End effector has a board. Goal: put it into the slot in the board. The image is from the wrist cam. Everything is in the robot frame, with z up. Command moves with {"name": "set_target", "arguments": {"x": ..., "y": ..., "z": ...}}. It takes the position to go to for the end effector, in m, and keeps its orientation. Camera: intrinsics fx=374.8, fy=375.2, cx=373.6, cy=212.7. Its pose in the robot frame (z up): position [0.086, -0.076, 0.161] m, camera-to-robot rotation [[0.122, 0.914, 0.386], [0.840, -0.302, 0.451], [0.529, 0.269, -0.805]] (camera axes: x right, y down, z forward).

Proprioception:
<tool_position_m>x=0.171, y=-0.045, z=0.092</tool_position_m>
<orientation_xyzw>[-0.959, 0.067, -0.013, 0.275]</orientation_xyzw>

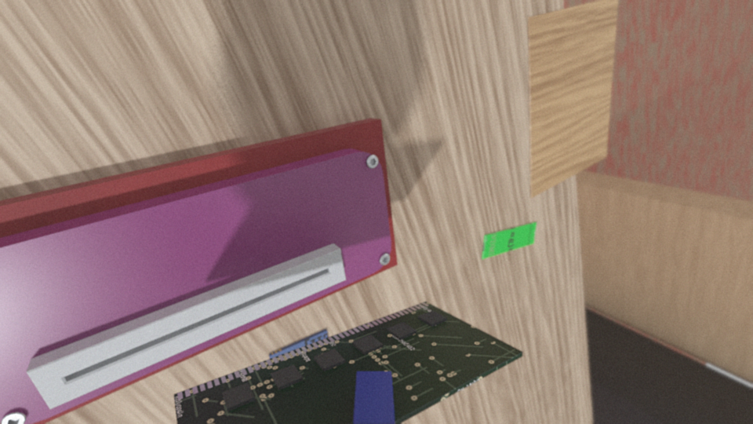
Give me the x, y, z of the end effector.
x=0.171, y=-0.045, z=0.092
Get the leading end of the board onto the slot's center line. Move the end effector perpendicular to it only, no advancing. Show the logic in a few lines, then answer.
Now at x=0.171, y=-0.045, z=0.092
Move by x=-0.008, y=-0.028, z=0.000
x: 0.171 - 0.008 = 0.163
y: -0.045 - 0.028 = -0.073
z: 0.092 + 0.000 = 0.092
Answer: {"name": "set_target", "arguments": {"x": 0.163, "y": -0.073, "z": 0.092}}
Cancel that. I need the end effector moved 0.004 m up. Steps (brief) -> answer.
Now at x=0.171, y=-0.045, z=0.092
Move by x=0.000, y=0.000, z=0.004
x: 0.171 + 0.000 = 0.171
y: -0.045 + 0.000 = -0.045
z: 0.092 + 0.004 = 0.096
Answer: {"name": "set_target", "arguments": {"x": 0.171, "y": -0.045, "z": 0.096}}
